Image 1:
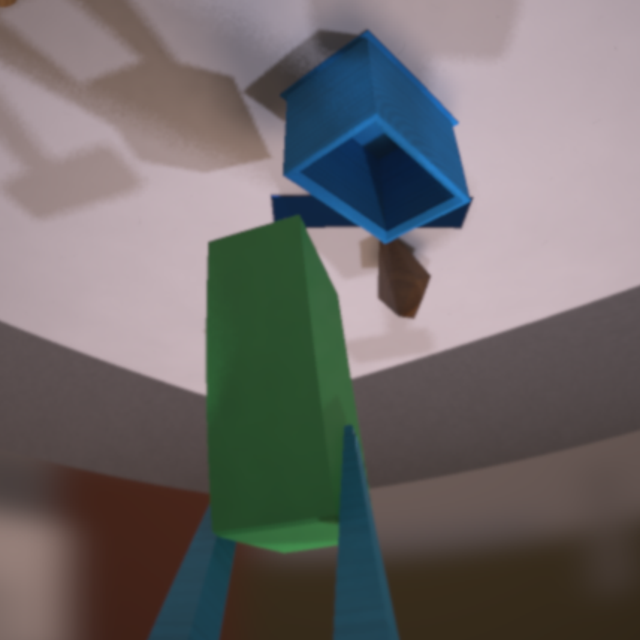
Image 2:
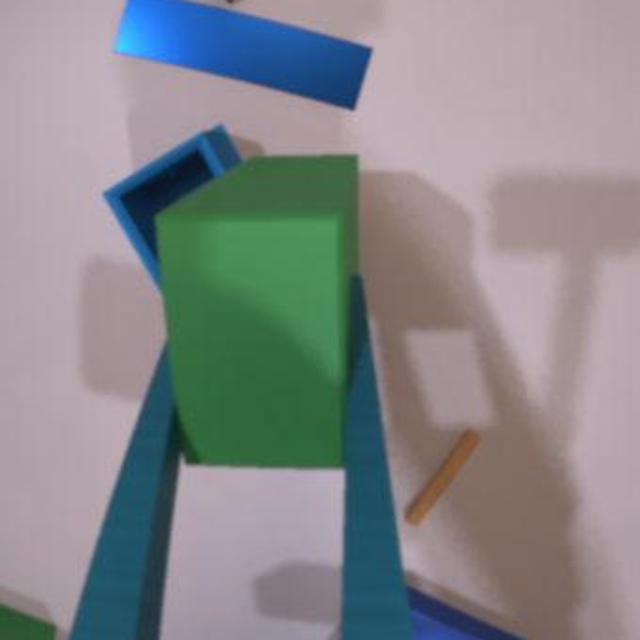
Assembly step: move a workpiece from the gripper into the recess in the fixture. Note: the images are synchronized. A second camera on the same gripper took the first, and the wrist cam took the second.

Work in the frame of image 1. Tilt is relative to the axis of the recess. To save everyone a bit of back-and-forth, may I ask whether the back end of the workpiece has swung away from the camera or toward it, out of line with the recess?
Toward

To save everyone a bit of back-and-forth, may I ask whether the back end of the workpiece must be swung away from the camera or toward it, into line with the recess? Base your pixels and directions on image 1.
Away

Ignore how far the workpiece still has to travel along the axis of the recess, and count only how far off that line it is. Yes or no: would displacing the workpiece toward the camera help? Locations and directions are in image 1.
Yes

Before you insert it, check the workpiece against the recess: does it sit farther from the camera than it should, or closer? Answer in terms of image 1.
Farther

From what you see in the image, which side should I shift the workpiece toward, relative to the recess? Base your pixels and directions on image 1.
The right

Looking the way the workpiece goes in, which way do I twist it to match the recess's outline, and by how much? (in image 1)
Counterclockwise, 28°

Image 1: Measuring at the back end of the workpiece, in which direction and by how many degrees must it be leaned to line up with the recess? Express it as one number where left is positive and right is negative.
+5°

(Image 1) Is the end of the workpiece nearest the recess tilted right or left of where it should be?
left

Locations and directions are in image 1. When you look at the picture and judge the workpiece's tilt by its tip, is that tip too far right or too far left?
The tip is too far left.
